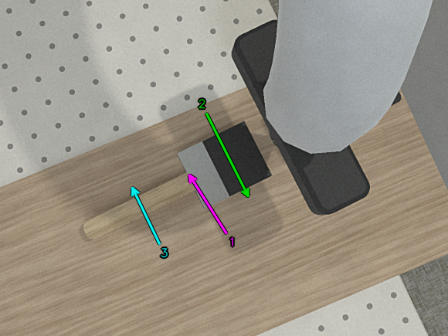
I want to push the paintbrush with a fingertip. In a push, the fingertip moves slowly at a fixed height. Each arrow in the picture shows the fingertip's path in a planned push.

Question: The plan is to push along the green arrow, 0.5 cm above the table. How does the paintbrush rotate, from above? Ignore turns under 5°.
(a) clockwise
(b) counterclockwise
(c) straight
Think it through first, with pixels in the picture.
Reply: The push goes from (206, 113) to (247, 195).
In the picture, it goes mostly down.
The center of mass is at (193, 180).
The push's line passes right of the center of mass.
Pushing down, right of the center of mass, turns it clockwise.
Answer: a
